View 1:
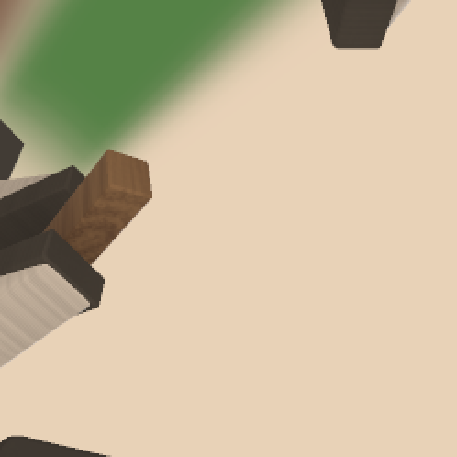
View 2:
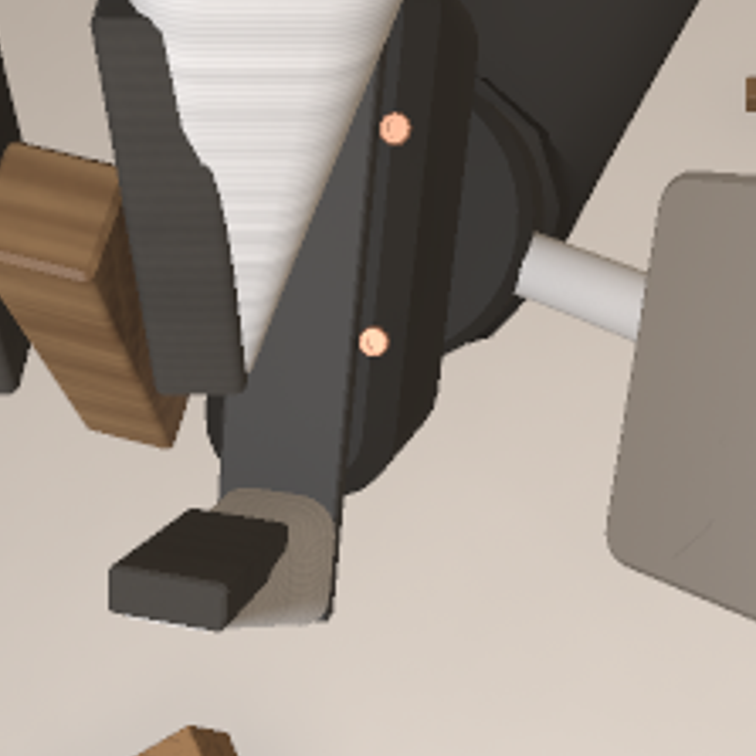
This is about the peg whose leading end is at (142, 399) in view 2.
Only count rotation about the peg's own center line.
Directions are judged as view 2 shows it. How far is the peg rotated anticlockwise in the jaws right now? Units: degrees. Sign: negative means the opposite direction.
-15.0

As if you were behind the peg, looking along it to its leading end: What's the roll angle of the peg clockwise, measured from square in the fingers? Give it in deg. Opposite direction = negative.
15.0

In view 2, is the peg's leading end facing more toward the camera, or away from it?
away

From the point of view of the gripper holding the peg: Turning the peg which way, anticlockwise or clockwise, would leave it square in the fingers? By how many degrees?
15.0° anticlockwise

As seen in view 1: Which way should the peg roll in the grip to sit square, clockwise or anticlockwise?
clockwise
